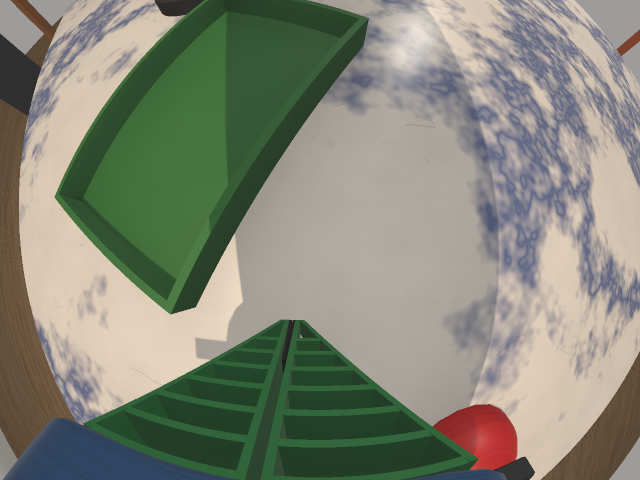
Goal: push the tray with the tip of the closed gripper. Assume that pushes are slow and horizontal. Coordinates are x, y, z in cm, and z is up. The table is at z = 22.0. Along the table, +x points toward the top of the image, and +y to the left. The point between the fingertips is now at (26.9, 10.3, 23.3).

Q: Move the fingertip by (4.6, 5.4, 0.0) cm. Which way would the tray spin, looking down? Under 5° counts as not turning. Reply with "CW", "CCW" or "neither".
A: CW

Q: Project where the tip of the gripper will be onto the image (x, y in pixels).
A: (174, 213)
